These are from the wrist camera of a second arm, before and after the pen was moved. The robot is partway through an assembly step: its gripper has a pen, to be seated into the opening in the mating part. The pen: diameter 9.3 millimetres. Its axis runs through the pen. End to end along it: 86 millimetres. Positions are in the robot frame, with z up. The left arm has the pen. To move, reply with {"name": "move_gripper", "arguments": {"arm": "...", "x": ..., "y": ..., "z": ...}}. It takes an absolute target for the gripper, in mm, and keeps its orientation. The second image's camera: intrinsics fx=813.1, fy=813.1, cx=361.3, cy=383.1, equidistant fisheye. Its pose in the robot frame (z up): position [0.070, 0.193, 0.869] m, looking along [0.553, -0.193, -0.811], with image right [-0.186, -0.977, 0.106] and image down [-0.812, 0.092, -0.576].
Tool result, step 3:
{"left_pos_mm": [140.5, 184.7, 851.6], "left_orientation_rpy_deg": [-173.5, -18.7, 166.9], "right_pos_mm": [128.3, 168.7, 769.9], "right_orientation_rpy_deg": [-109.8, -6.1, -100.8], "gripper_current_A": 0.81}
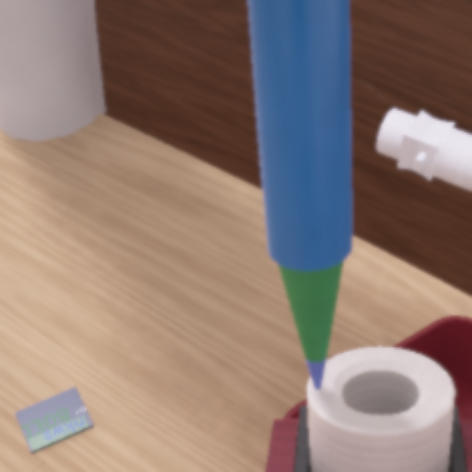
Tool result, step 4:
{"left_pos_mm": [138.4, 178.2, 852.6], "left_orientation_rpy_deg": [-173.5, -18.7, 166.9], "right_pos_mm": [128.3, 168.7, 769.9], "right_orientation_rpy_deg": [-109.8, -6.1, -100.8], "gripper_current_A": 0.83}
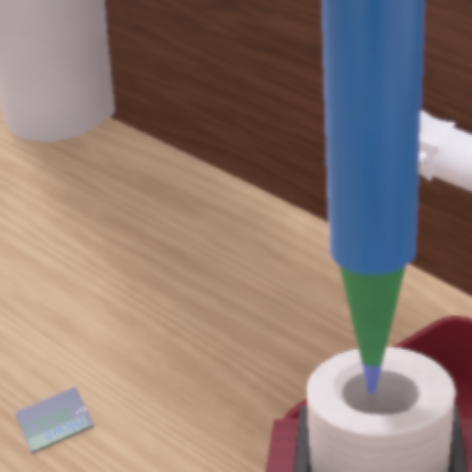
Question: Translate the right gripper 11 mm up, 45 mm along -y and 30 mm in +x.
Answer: {"name": "move_gripper", "arguments": {"arm": "right", "x": 158.3, "y": 123.7, "z": 780.9}}

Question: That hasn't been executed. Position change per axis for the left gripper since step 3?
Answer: [-2.1, -6.5, 1.0]

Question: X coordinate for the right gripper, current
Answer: 128.3 mm
